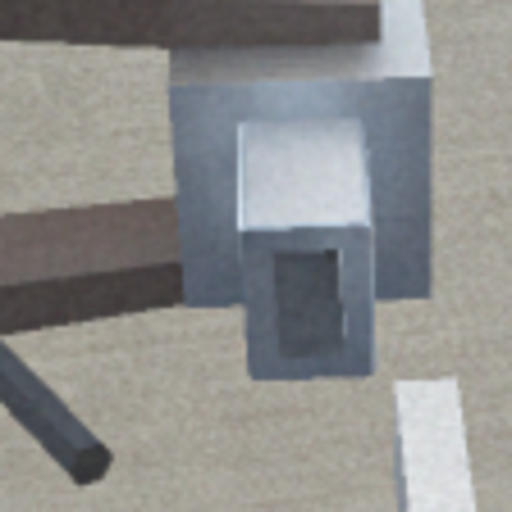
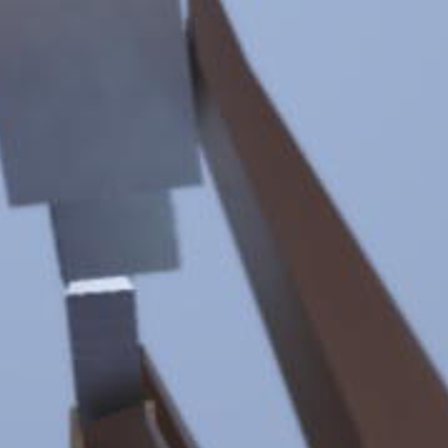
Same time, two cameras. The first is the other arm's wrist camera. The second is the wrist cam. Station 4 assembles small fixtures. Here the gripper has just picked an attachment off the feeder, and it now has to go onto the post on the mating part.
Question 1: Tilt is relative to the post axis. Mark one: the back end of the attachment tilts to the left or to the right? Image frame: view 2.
left
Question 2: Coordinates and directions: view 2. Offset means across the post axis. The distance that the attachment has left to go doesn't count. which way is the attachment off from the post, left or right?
right
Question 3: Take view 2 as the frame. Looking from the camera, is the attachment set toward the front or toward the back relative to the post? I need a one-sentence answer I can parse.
It is set toward the front.
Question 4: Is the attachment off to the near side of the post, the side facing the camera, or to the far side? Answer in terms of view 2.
near
